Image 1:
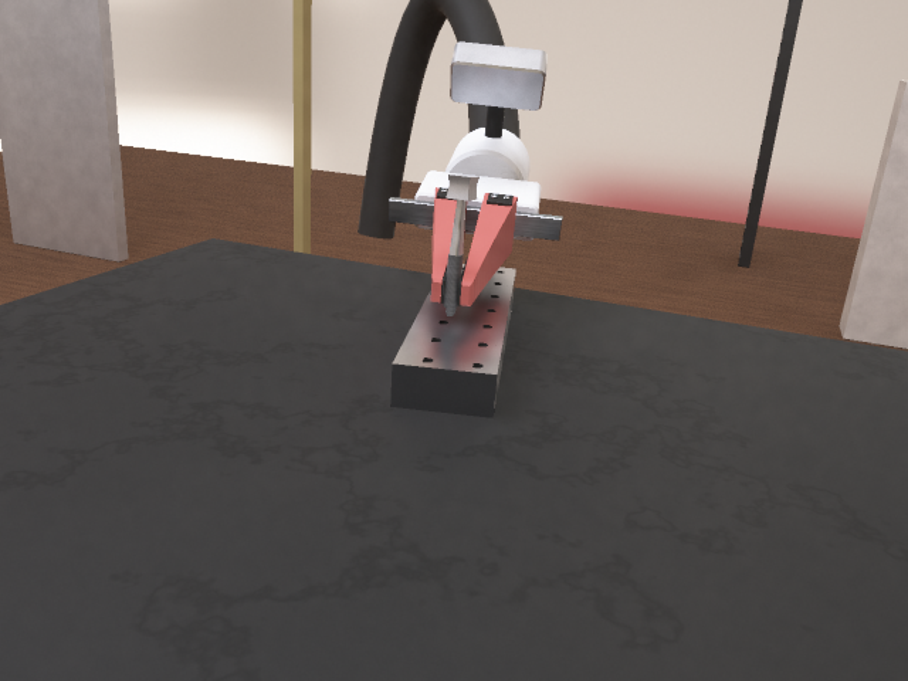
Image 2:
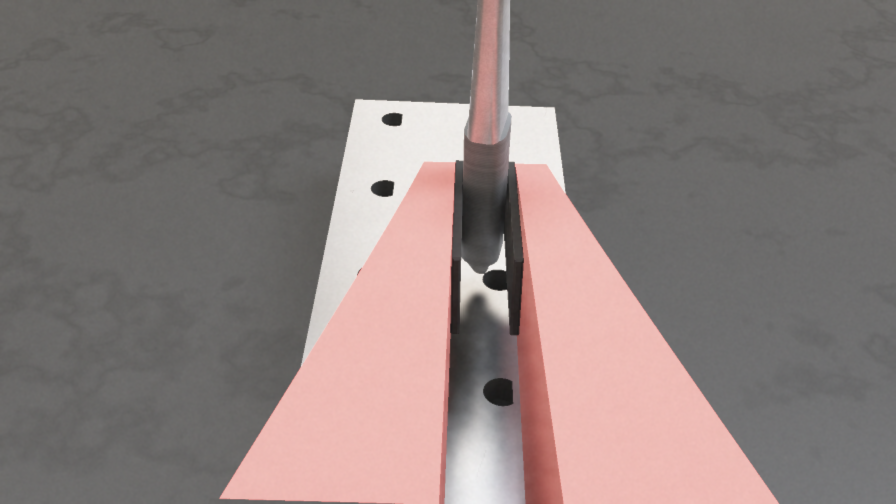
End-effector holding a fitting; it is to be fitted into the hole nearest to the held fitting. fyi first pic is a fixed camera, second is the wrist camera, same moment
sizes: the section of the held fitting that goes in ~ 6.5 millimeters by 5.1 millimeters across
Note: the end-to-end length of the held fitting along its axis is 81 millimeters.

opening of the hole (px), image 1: (442,322)
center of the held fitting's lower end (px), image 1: (449,315)
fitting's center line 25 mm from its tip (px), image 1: (453,273)
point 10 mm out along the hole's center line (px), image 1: (443,306)
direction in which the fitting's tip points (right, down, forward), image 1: [-0.10, 0.96, 0.25]
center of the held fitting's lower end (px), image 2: (481,267)
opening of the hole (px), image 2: (498,279)
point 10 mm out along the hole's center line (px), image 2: (502,242)
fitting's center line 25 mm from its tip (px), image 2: (485,173)
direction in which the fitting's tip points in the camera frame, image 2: [-0.01, 0.70, 0.71]
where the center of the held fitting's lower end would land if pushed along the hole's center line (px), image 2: (480,282)
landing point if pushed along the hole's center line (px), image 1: (449,322)

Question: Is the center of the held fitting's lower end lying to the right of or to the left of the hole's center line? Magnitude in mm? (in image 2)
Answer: 3.7 mm left

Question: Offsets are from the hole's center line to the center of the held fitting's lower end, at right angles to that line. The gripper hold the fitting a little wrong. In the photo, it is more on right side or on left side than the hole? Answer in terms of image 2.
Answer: Left side

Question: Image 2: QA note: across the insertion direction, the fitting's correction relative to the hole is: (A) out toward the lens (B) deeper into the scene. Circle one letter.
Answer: B

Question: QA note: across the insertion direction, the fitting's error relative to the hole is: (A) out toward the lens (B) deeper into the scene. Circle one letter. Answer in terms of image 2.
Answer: A

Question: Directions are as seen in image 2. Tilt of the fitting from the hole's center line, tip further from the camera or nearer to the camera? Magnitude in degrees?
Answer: 6° further

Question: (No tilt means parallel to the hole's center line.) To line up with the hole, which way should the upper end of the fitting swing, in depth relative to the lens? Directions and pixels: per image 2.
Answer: Away from the lens

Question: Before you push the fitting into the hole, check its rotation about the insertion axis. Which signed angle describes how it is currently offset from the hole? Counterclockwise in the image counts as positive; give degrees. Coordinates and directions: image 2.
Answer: -12°

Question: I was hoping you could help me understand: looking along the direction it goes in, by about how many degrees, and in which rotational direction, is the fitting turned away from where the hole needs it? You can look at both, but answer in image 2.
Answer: 12° clockwise
